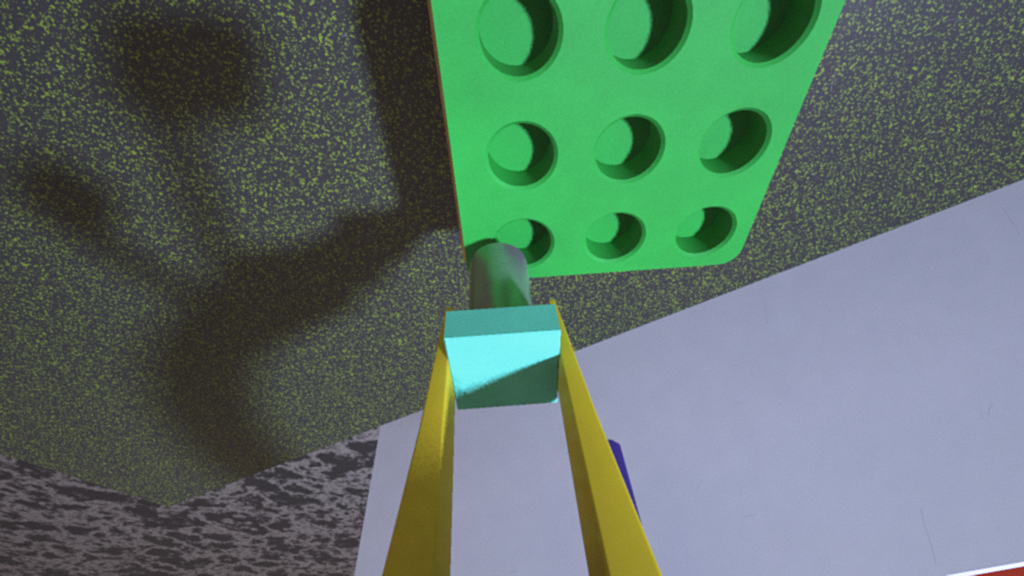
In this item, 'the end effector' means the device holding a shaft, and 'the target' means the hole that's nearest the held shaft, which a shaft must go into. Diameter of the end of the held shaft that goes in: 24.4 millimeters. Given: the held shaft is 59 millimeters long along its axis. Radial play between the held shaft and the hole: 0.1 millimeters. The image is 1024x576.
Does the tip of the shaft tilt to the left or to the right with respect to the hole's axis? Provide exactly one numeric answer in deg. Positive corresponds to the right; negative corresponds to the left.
0.0
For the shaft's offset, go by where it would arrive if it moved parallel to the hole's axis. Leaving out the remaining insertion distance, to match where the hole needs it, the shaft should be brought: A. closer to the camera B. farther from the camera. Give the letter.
A
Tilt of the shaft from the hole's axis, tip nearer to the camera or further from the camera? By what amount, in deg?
4.1° further
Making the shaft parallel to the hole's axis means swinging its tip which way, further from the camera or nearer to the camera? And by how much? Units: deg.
4.1° nearer
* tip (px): (498, 266)
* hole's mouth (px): (523, 245)
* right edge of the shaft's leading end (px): (526, 263)
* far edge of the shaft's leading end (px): (501, 289)
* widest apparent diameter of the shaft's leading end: 57 px
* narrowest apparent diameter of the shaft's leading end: 46 px
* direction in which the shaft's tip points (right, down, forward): [-0.06, -0.62, 0.78]
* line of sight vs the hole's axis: 36.9°
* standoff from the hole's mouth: 7.0 mm
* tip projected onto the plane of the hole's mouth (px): (497, 256)
